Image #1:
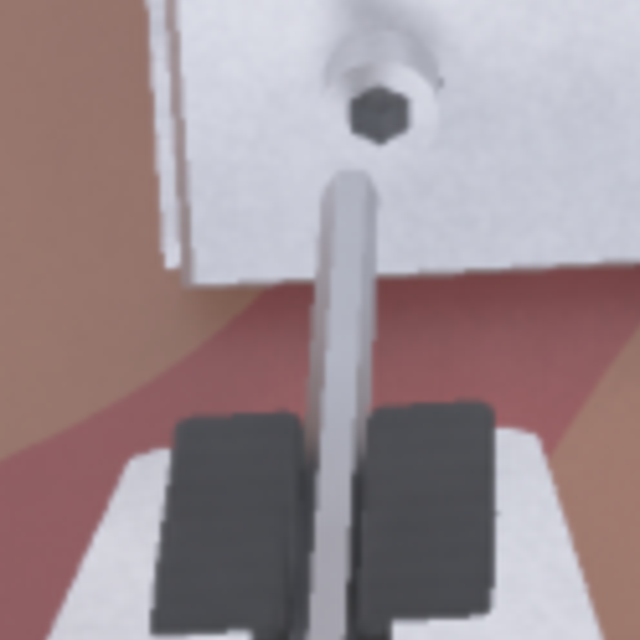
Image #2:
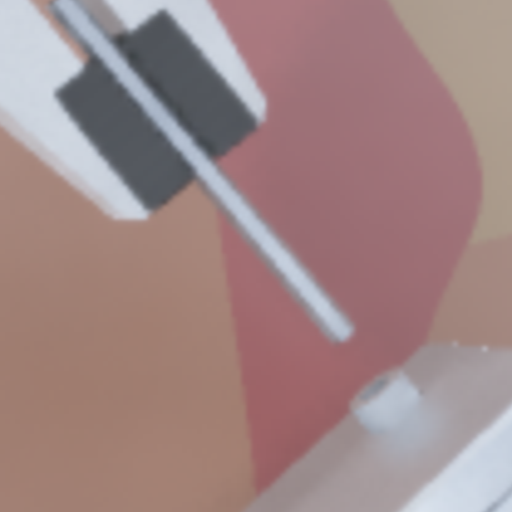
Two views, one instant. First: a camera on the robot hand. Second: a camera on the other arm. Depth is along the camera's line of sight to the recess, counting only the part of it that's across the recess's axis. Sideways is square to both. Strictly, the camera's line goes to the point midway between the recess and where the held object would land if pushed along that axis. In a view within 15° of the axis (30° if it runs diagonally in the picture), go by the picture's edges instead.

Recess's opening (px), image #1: (379, 115)
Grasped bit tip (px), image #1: (350, 190)
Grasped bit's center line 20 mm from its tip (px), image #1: (338, 407)
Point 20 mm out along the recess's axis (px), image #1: (371, 315)
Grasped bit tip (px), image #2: (345, 336)
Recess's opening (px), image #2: (374, 388)
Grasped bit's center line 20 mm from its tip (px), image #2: (223, 192)
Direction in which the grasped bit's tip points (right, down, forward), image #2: [0.55, 0.75, 0.38]
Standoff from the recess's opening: 6.2 mm
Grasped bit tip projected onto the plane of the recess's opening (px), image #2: (381, 379)
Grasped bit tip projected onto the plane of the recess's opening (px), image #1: (353, 132)
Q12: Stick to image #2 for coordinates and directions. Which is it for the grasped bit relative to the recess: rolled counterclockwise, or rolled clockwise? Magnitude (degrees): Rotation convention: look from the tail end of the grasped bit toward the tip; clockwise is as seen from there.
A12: 23 degrees counterclockwise
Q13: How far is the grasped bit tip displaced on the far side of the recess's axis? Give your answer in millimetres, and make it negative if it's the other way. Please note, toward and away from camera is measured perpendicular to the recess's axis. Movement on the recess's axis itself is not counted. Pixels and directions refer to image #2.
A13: 1.3
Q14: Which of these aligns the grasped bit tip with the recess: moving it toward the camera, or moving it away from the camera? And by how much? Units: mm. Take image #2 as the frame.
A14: 1.3 mm toward
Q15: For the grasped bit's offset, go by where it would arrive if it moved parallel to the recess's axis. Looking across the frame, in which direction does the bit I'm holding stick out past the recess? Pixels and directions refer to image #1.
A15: To the left.
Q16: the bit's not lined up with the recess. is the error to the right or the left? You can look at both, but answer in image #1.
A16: to the left
